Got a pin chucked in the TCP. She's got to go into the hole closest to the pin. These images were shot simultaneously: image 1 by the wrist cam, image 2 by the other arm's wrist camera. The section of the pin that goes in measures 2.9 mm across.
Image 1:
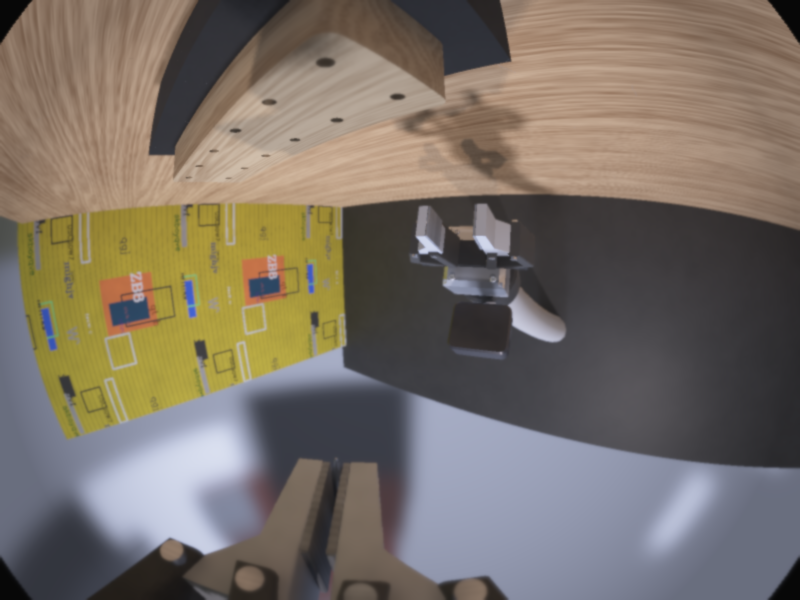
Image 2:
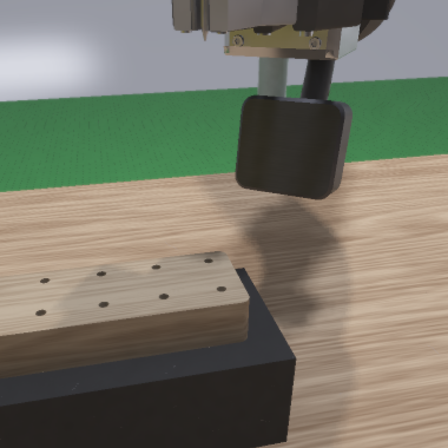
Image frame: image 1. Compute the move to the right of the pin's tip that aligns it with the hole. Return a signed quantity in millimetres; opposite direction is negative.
0
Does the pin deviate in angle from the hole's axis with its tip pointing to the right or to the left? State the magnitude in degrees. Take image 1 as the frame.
Right, 2°
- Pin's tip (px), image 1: [336, 458]
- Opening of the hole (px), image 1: [325, 62]
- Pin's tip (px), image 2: [205, 41]
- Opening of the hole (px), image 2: [208, 260]
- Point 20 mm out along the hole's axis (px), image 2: [208, 214]
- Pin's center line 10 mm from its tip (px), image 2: [204, 3]
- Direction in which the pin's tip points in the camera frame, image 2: [0.01, 0.88, 0.47]
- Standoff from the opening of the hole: 78 mm
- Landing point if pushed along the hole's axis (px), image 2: [207, 260]
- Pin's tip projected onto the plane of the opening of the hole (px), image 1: [322, 63]
